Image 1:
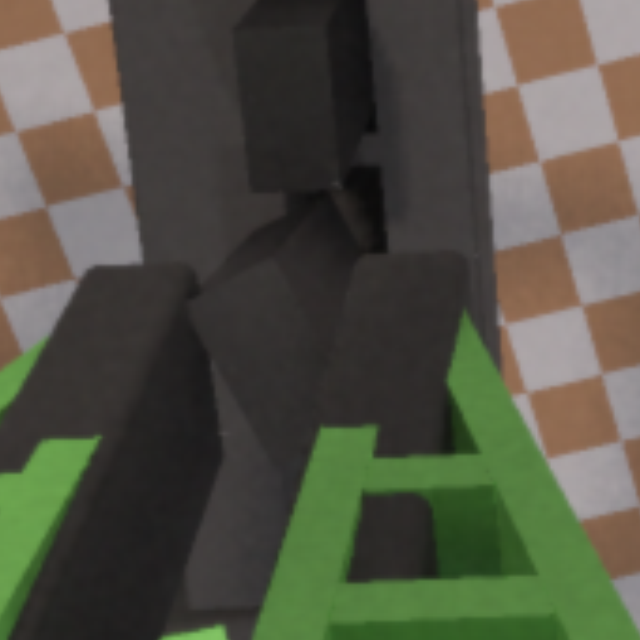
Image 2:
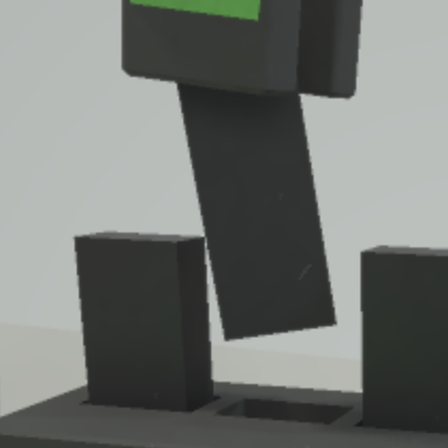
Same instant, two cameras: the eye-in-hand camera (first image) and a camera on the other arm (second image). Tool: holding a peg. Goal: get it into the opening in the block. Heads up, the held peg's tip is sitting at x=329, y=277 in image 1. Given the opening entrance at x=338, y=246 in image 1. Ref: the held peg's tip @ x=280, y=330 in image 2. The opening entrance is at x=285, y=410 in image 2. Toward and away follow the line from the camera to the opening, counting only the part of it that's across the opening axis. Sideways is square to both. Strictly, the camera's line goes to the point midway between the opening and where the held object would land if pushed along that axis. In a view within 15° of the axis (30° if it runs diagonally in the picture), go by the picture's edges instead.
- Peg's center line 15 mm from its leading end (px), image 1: x=300, y=322
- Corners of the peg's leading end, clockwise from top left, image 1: x=255, y=229, x=328, y=190, x=402, y=324, x=329, y=362
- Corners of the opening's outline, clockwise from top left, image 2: x=212, y=414, x=244, y=398, x=355, y=407, x=329, y=424
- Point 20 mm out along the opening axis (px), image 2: x=277, y=194
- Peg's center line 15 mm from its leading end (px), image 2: x=251, y=164
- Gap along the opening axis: 8 mm
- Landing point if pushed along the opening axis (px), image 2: x=283, y=409
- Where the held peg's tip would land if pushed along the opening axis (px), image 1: x=342, y=241
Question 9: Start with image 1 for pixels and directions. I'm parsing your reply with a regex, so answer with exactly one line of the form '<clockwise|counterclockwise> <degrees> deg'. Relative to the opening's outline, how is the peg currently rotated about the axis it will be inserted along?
counterclockwise 25 deg
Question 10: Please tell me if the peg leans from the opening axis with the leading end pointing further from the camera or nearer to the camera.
Further
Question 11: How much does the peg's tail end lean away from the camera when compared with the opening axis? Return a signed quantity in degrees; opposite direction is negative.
-9
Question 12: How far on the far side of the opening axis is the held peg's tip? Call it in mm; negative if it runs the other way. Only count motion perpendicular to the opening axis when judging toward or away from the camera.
0
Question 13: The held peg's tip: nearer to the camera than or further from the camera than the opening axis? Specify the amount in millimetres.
0 mm
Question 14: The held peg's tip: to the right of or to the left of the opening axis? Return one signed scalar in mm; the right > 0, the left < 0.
0
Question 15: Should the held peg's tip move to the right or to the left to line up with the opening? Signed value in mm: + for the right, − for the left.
0
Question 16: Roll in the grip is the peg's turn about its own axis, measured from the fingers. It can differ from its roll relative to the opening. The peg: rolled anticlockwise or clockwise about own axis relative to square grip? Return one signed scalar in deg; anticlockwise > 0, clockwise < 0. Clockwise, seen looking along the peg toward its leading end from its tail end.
+25
